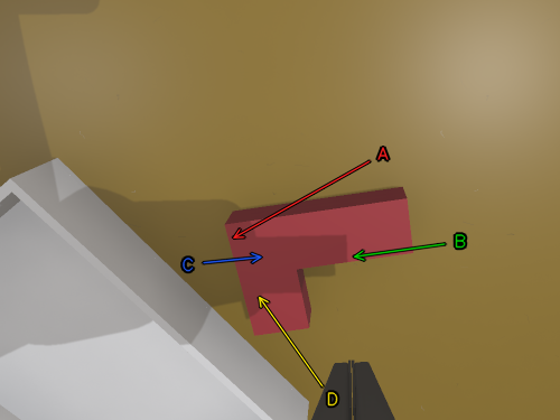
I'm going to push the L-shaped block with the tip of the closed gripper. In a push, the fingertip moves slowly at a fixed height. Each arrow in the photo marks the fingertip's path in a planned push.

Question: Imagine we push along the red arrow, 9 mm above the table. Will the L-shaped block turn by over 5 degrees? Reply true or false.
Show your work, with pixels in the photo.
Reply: The push goes from (369, 161) to (234, 237).
In the photo, it goes mostly left.
The center of mass is at (308, 250).
The push's line passes above the center of mass.
Pushing left, above the center of mass, turns it counterclockwise.
Answer: true
